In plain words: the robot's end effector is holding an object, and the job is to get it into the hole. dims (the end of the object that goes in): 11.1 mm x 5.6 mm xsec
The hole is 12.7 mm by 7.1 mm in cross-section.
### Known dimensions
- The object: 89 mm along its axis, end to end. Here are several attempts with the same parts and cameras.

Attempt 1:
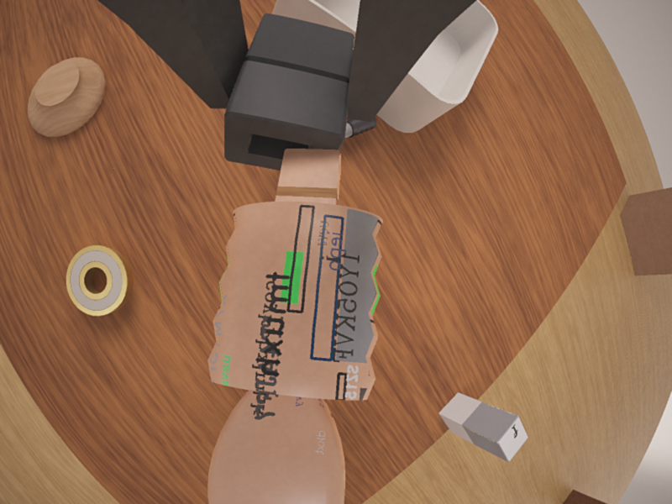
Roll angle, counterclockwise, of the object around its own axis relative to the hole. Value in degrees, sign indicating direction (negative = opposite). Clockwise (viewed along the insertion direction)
18.9

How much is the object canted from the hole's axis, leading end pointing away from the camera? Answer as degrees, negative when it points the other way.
2.0

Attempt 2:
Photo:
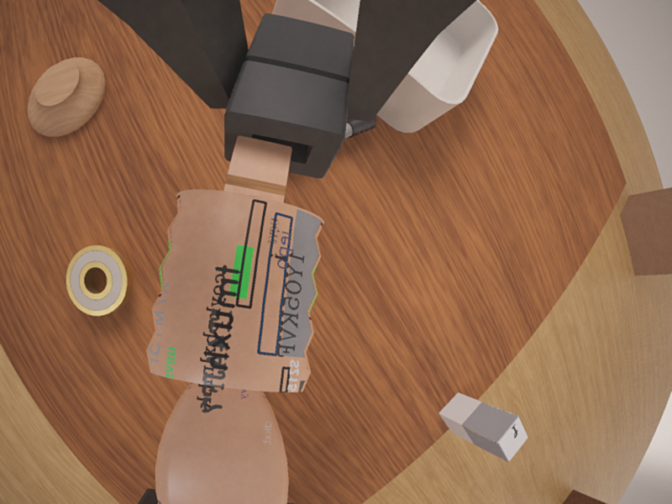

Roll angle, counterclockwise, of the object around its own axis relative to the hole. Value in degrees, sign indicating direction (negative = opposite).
-3.5

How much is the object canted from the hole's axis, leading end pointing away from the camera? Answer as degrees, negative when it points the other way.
0.0

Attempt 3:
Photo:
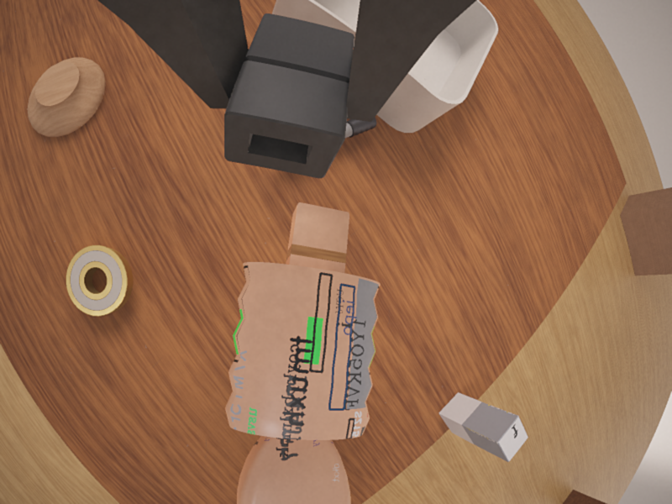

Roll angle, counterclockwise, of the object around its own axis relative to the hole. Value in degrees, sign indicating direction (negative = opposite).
-0.5

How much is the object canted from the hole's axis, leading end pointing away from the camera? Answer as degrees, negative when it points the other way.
-1.1

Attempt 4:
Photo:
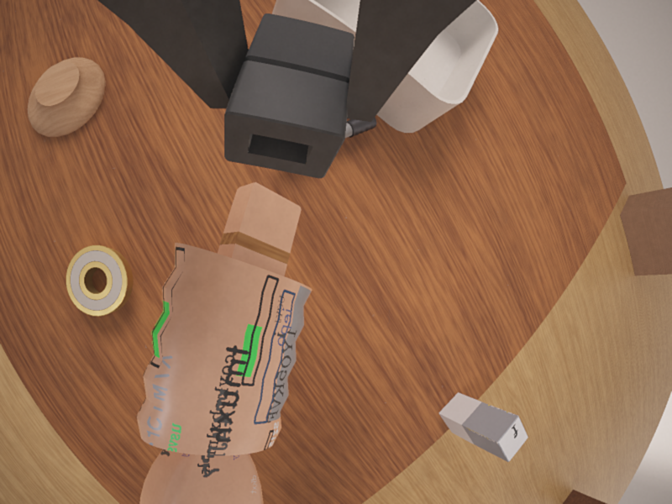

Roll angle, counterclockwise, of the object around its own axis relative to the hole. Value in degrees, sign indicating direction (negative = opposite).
-32.2

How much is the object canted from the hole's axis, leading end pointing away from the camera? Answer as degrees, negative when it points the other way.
-5.7
